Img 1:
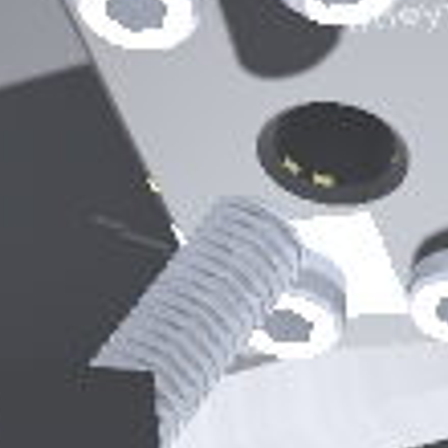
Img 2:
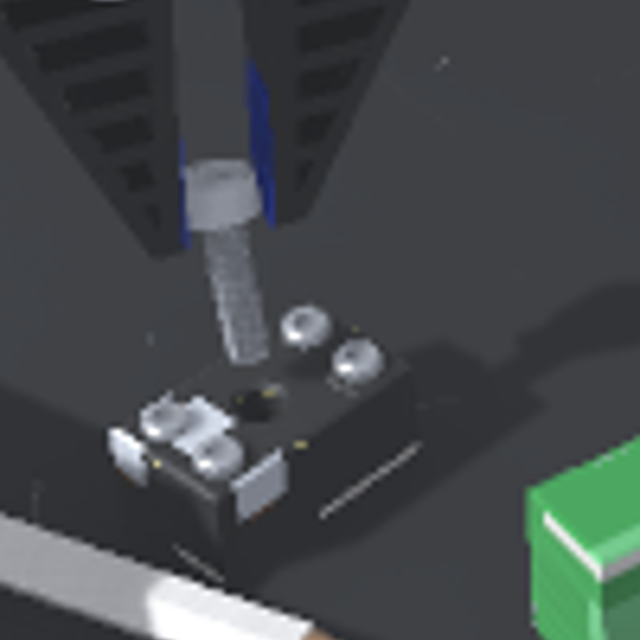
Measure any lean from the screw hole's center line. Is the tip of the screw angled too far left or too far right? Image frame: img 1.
Too far right

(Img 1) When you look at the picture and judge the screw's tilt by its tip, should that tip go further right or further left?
The tip should go further left.

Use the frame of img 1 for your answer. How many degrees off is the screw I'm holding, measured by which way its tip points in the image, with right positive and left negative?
21°

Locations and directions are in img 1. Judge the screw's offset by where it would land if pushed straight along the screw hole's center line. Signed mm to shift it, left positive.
-2.9 mm
